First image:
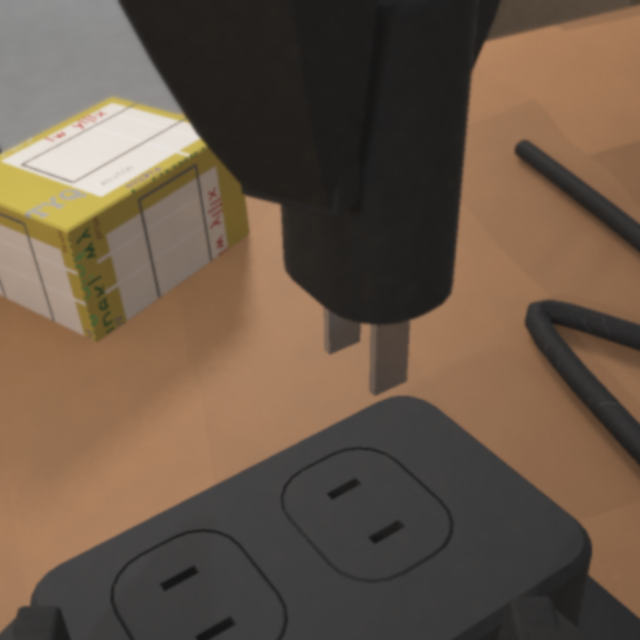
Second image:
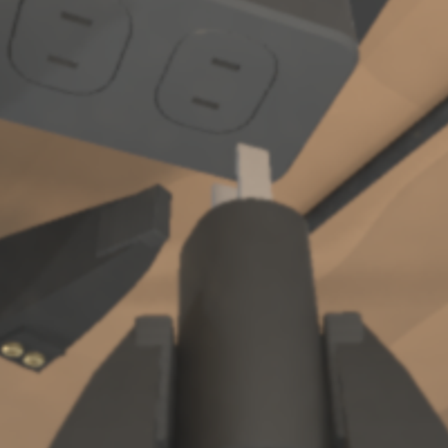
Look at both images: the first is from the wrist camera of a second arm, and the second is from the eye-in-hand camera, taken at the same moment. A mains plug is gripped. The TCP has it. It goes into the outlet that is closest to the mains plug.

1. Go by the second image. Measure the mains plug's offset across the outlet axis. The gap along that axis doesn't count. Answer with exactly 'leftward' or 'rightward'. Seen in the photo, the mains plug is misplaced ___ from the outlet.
rightward
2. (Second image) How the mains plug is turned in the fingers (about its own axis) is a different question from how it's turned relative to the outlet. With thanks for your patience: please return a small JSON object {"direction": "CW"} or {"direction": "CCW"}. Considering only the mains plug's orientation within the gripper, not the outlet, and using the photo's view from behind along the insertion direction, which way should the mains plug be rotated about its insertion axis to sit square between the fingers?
{"direction": "CCW"}
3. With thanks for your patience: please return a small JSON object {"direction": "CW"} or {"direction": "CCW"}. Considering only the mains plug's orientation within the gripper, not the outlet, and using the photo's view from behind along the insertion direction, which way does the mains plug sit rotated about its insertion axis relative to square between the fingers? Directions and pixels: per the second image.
{"direction": "CW"}
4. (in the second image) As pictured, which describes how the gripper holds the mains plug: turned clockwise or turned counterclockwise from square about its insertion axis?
It's held turned clockwise from square.
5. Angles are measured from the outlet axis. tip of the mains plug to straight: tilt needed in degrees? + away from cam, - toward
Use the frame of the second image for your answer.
+2°
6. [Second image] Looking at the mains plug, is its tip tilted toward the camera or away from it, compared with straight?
toward
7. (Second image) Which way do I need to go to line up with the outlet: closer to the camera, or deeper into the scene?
Deeper into the scene.
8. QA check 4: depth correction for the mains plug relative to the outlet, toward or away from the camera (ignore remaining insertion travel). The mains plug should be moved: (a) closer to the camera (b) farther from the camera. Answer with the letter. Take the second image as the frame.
b
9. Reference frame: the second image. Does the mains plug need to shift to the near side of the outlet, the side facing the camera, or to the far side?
far
